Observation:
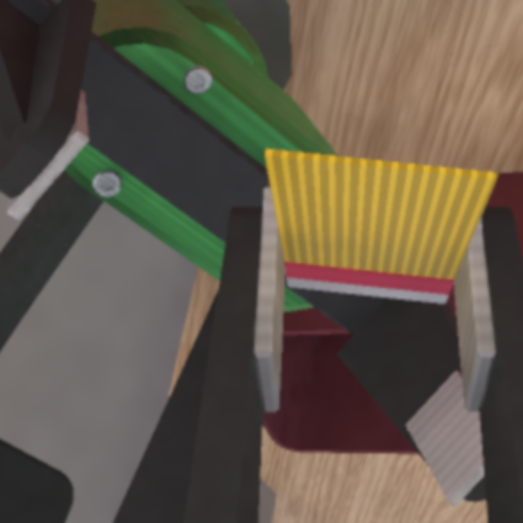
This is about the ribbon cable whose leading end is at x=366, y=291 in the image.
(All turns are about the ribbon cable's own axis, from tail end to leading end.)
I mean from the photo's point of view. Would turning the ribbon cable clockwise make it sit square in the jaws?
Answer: No
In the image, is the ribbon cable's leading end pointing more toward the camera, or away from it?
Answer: Away
